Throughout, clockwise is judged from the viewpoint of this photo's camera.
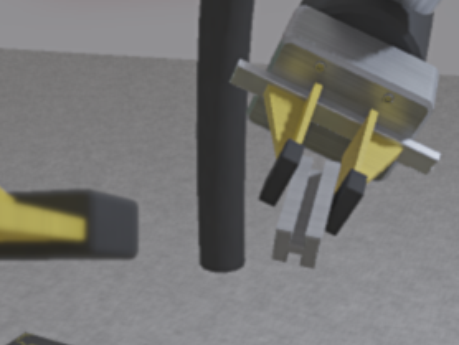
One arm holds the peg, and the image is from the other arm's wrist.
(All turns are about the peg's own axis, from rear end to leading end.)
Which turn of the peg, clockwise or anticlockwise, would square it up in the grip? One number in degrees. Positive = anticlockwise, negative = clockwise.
-16
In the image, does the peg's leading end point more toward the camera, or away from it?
Toward
